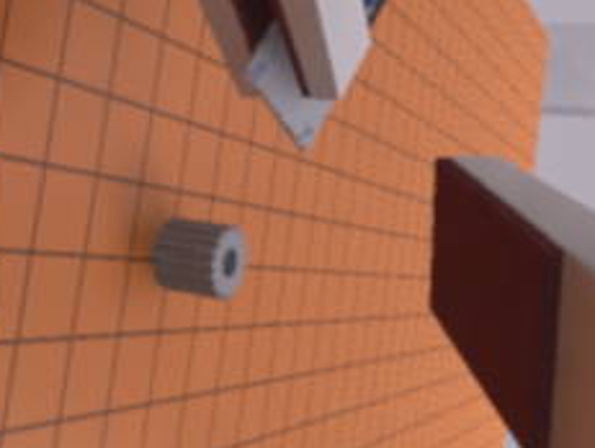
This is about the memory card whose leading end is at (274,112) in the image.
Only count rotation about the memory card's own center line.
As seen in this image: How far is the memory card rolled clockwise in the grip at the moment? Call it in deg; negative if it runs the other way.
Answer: -20
